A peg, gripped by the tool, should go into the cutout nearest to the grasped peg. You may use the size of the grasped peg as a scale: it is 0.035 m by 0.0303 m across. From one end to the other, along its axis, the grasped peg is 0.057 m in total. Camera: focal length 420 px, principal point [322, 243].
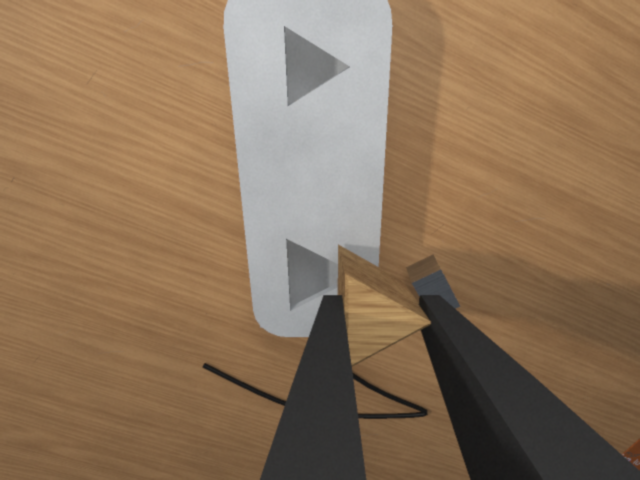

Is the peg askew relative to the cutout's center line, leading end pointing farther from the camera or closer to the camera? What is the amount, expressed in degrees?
farther, 17°
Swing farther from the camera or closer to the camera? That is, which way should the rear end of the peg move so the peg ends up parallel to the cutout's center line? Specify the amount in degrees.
farther, 17°
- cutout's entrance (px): [312, 276]
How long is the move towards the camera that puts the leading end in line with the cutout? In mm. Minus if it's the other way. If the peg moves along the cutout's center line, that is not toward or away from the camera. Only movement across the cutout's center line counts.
-0.4
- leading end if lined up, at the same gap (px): [312, 283]
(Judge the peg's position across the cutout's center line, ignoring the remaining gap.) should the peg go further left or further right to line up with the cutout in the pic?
further left
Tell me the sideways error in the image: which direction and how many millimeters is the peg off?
Right, 22.1 mm
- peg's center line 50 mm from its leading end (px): [372, 317]
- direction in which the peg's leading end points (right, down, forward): [-0.01, -0.18, 0.98]
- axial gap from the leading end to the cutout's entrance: 6.2 mm
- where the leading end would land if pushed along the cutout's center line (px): [358, 273]
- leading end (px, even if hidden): [359, 279]
